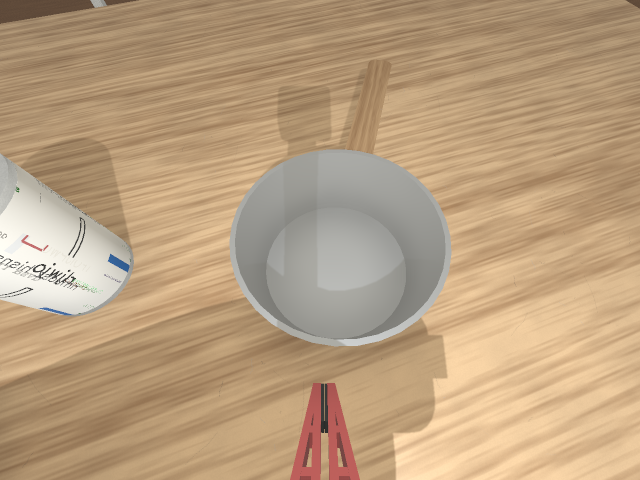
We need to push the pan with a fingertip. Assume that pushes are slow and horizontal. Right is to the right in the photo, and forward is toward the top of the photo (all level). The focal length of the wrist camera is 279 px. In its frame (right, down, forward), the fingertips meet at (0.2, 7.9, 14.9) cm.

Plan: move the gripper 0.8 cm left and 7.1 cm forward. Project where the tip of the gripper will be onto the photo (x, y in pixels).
(310, 264)

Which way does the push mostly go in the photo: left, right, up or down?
up

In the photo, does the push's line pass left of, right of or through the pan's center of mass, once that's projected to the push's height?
Left of it

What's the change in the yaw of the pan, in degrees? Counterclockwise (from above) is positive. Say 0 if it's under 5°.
-10

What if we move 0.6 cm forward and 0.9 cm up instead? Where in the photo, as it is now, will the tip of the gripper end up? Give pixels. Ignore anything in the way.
(324, 374)

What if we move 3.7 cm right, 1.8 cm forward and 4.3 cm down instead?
(377, 358)

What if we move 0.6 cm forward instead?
(324, 376)

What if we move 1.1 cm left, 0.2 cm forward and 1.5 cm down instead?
(305, 384)
